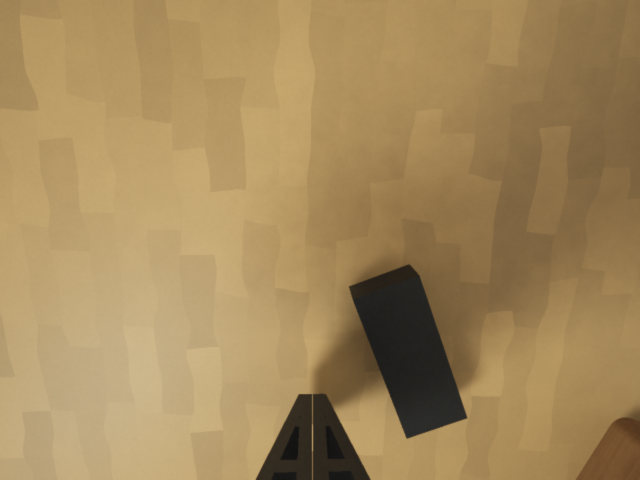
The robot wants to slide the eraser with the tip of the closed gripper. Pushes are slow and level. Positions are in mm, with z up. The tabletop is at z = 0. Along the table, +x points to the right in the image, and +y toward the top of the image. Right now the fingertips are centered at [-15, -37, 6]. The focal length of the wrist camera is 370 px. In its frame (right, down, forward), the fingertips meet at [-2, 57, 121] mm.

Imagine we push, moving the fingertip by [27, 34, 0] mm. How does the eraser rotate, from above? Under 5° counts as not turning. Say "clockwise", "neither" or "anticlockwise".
clockwise

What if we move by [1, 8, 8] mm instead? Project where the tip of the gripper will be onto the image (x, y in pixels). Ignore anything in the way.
[316, 409]

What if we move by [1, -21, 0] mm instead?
[316, 465]

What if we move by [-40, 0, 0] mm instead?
[188, 414]

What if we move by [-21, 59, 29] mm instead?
[212, 267]
